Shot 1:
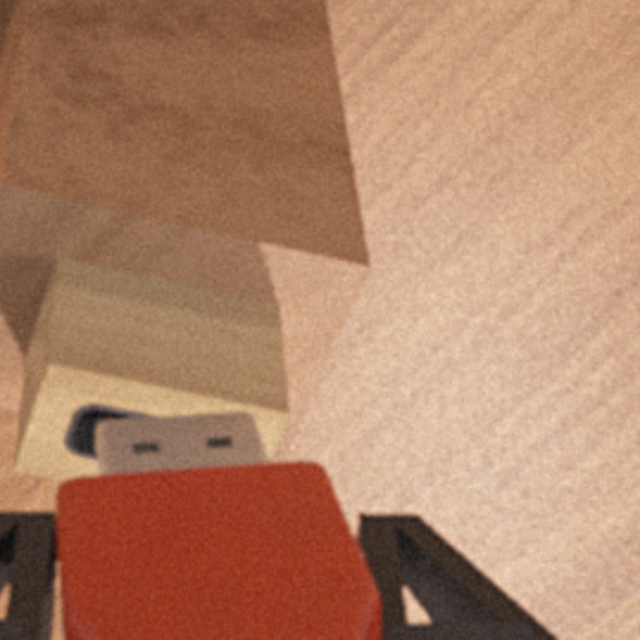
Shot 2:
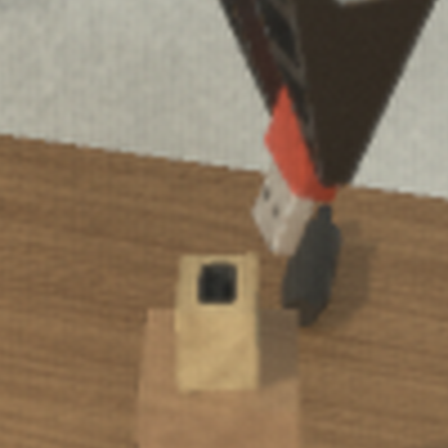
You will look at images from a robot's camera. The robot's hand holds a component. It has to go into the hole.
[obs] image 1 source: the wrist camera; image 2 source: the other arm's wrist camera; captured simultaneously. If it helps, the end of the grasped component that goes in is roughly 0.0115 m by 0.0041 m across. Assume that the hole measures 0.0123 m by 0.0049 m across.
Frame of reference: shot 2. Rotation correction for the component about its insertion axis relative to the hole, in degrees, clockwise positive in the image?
+17
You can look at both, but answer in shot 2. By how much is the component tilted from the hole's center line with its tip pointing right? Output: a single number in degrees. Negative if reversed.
-20
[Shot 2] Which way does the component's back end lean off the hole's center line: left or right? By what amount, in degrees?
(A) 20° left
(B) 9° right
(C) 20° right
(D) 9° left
C
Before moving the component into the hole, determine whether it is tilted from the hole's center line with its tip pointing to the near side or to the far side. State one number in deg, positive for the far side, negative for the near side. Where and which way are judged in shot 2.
0
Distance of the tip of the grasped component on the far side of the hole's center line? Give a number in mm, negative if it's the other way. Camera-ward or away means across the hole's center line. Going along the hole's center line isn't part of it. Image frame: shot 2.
0
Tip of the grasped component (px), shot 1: (176, 439)
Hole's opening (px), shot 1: (150, 442)
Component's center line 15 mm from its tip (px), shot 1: (199, 541)
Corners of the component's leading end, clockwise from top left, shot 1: (95, 419), (254, 408), (255, 460), (97, 471)
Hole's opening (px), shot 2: (217, 284)
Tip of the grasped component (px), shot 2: (272, 234)
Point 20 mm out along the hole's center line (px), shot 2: (213, 163)
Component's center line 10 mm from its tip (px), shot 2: (295, 176)
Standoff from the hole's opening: 8 mm
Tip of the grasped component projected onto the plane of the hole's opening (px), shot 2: (273, 282)
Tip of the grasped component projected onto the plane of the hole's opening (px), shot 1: (175, 364)
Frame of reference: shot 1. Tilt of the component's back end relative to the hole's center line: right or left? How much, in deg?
5° right
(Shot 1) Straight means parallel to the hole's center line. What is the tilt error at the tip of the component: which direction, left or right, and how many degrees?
Left, 5°
